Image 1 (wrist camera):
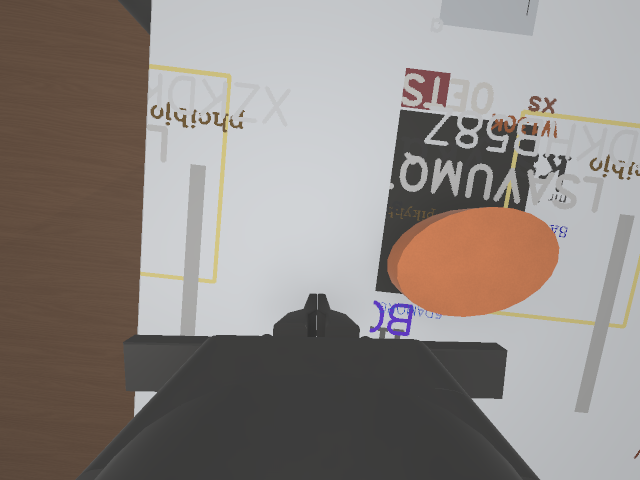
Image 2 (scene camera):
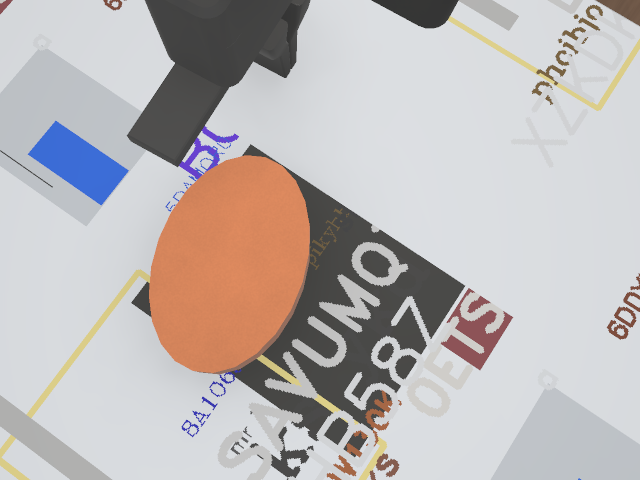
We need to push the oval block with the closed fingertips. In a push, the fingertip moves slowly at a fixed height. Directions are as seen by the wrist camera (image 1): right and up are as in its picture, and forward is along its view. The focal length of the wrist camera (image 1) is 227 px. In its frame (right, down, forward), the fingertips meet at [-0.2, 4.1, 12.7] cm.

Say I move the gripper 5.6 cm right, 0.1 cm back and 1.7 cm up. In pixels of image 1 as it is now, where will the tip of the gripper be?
[418, 283]

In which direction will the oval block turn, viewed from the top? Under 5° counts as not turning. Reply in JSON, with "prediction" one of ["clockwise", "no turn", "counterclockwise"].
{"prediction": "no turn"}

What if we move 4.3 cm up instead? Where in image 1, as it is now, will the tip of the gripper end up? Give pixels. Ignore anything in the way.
[316, 236]

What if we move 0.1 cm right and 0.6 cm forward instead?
[318, 310]

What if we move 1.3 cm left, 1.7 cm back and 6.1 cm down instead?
[289, 449]

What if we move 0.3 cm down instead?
[316, 319]
